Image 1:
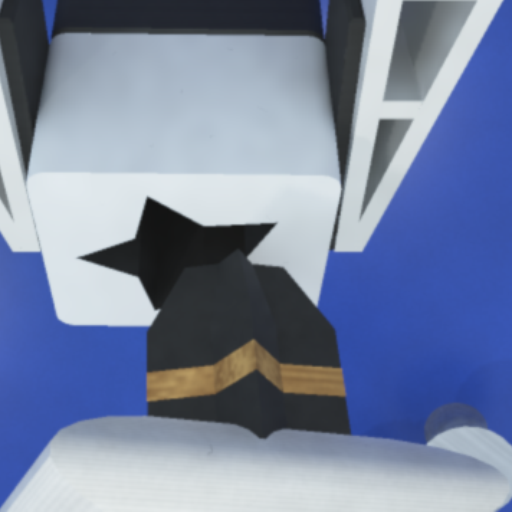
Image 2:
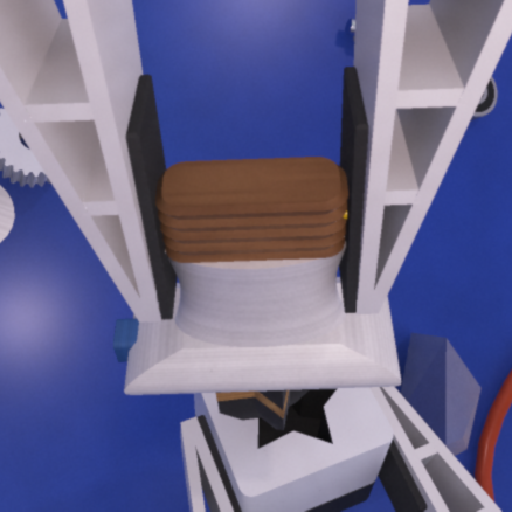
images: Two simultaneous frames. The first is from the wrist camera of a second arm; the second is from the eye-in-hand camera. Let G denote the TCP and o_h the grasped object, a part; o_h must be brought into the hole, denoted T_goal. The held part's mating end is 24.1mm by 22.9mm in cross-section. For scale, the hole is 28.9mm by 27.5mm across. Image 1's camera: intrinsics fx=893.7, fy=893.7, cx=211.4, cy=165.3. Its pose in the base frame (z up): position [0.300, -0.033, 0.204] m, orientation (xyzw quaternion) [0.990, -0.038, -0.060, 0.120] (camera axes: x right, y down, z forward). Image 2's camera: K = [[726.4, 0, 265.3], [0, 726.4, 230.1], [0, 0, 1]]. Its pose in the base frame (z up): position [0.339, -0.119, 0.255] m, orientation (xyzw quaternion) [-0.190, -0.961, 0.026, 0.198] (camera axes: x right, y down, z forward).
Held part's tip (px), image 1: (232, 275)
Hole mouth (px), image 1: (185, 259)
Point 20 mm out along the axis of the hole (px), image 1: (181, 394)
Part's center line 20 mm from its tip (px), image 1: (244, 417)
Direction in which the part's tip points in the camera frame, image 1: [-0.06, -0.80, 0.59]
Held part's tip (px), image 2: (266, 403)
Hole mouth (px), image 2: (290, 398)
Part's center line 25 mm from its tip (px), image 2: (262, 346)
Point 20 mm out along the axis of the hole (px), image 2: (296, 356)
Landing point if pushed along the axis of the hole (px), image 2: (265, 408)
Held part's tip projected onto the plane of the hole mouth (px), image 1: (232, 258)
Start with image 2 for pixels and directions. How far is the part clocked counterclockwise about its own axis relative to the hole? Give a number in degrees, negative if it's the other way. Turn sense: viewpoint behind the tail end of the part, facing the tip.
-22
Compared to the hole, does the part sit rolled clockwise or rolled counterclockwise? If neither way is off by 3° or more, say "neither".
Clockwise
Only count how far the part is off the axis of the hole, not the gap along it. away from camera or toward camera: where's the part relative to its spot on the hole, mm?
toward camera, 3.5 mm
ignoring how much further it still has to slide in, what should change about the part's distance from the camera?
make it farther
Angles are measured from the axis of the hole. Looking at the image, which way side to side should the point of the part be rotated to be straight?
Left
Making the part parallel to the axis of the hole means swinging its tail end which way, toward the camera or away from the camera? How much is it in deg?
1° toward
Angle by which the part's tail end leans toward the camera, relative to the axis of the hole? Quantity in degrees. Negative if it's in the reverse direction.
-1
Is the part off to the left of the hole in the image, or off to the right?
It's off to the left.
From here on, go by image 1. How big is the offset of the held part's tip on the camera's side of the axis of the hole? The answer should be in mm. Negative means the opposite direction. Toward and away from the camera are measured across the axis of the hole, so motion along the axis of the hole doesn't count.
0.2
